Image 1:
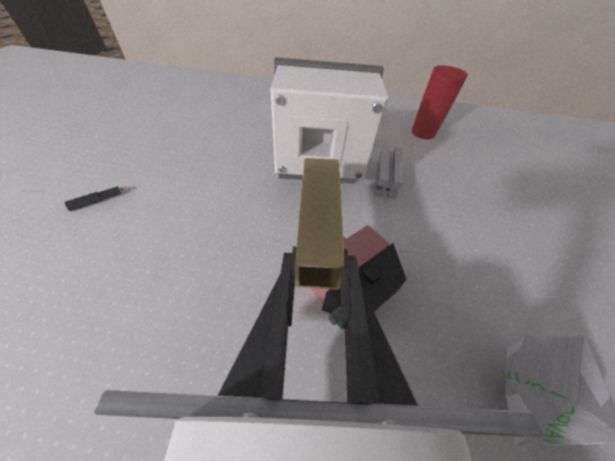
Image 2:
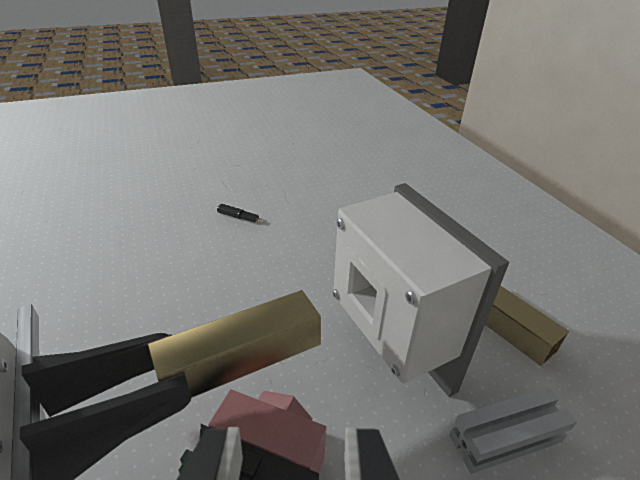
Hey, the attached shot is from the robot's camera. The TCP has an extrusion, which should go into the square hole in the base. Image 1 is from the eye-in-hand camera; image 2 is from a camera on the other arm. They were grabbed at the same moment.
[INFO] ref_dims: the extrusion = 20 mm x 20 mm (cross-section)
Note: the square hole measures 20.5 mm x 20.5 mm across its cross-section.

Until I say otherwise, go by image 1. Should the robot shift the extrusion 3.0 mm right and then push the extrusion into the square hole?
No. That move goes the wrong way. Move the extrusion 3.0 mm left. Then guide it straight in.
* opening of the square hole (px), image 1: (316, 144)
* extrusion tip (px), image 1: (320, 172)
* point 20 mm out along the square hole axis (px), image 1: (316, 162)
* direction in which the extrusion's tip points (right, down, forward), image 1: [0.05, -0.78, 0.63]
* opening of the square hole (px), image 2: (361, 292)
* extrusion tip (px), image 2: (311, 317)
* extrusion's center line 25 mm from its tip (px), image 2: (261, 336)
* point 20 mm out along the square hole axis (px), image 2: (326, 306)
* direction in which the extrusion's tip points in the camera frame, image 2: [0.88, -0.27, 0.38]
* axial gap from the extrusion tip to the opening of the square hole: 29.8 mm
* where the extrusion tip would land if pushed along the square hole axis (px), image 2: (364, 296)
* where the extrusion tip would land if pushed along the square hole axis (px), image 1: (321, 144)
